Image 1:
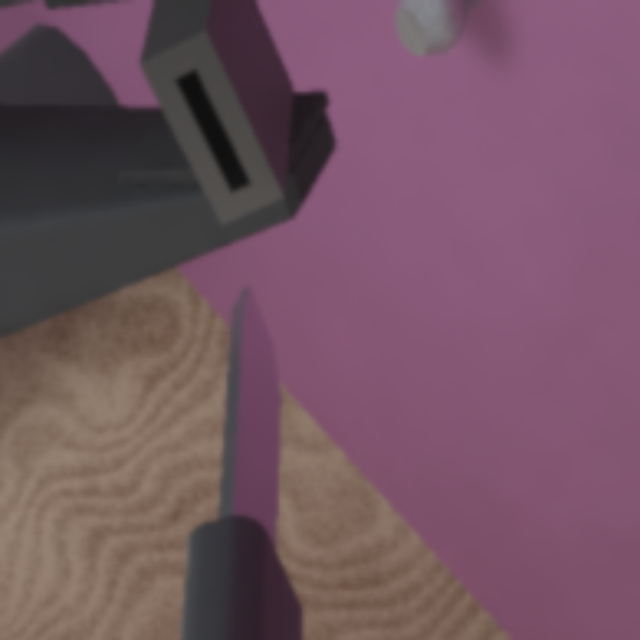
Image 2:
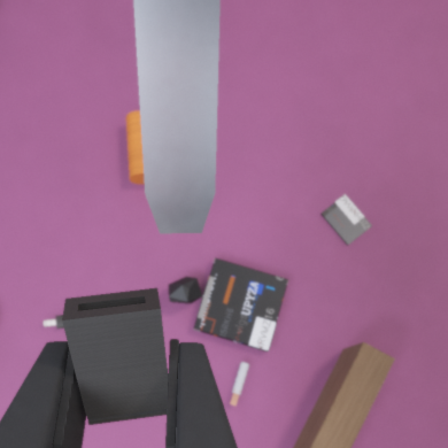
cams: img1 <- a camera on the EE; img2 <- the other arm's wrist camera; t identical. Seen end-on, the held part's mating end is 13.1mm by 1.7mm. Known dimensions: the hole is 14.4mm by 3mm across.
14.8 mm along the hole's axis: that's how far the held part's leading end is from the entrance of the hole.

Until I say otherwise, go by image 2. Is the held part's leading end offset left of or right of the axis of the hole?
right
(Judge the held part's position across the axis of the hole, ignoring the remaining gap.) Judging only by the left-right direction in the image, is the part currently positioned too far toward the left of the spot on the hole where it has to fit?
No
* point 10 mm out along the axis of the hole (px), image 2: [104, 261]
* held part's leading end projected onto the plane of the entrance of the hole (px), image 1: [265, 254]
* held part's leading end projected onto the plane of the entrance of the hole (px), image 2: [185, 297]
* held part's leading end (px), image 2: [180, 232]
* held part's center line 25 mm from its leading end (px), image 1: [253, 443]
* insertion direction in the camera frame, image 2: [0.06, 0.81, 0.59]
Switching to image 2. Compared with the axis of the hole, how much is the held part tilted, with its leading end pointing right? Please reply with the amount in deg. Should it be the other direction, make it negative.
-3
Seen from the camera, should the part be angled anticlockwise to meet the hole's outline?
Yes
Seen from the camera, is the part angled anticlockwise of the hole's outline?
No
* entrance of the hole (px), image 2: [111, 303]
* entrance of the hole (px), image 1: [214, 133]
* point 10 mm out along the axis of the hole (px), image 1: [208, 173]
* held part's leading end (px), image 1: [259, 316]
